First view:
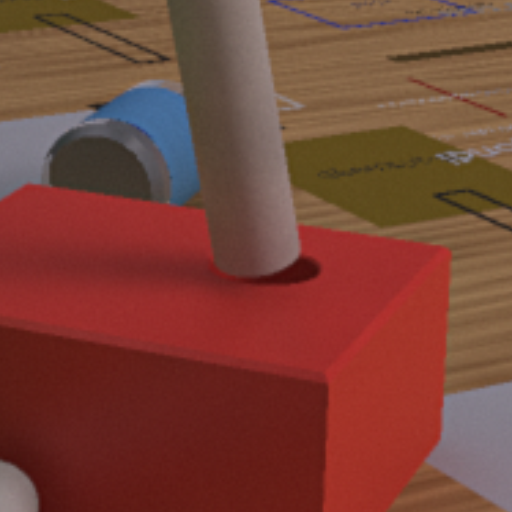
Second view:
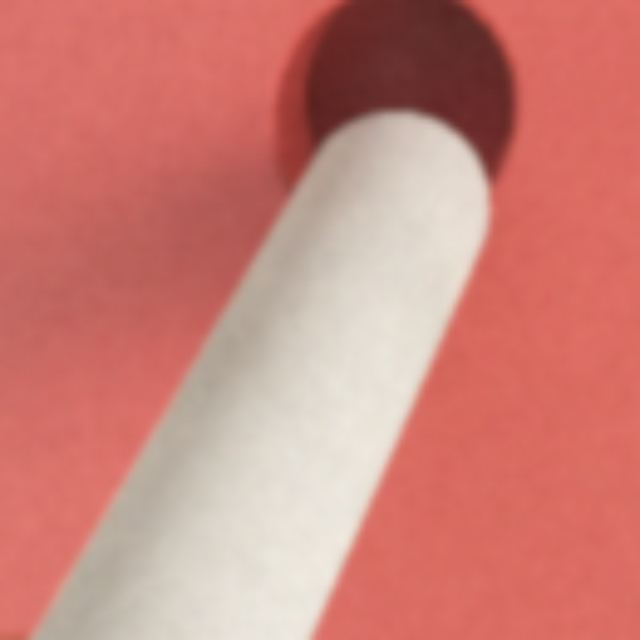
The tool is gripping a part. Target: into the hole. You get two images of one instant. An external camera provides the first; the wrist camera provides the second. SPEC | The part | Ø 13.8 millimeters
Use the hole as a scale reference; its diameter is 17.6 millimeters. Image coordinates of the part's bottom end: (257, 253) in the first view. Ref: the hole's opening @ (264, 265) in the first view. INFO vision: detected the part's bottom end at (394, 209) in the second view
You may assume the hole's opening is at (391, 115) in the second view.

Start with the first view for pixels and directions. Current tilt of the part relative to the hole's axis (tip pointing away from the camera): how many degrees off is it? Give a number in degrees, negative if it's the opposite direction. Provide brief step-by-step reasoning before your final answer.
If it were straight, the part would be seen about 71° from end-on
It's seen about 60° from end-on
Its back end leans 71 - 60 = 11° closer to the camera, so its tip points farther from the camera
So: 11
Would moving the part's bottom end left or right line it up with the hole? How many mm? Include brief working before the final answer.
Tip at (257, 253), hole at (264, 265)
Gap along the axis ≈ 4.0 mm
Pushed straight in, it lands at (256, 277)
Its miss has a component of 7.7 px left
Scale that way ≈ 6.29 px/mm
Offset = 7.7 / 6.29 = 1.2 mm
So: 1.2 mm right
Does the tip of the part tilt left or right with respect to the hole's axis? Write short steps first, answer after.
Tip at (257, 253)
30 mm back along its center line: (227, 84)
If it were straight, that would be at (263, 68)
The difference has a component of 35.6 px left
At about 6.5 px/mm, that's 35.6 / 6.5 = 5.5 mm
Its back end leans asin(5.5 / 30) = 11° that way, so its tip points right
So: Right
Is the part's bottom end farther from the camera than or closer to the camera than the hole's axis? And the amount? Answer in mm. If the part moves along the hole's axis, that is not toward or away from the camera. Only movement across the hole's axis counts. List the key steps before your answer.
Tip at (257, 253), hole at (264, 265)
Gap along the axis ≈ 4.0 mm
Pushed straight in, it lands at (256, 277)
Its miss has a component of 12.5 px closer to the camera
Scale that way ≈ 2.06 px/mm
Offset = 12.5 / 2.06 = 6.1 mm
So: 6.1 mm closer
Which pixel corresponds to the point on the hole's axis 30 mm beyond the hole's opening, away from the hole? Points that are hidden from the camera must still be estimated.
(271, 84)
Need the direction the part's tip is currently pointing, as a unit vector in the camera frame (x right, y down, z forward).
[0.18, 0.90, 0.39]
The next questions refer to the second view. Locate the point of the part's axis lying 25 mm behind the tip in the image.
(324, 345)
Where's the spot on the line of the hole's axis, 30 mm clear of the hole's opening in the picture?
(360, 151)
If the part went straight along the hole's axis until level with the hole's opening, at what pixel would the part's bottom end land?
(397, 203)
